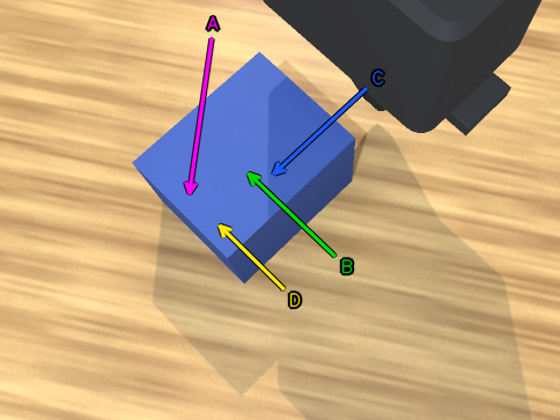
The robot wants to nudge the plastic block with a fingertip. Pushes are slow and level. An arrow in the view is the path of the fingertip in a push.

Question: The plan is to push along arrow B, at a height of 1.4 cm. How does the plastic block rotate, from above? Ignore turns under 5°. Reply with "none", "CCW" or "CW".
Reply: none
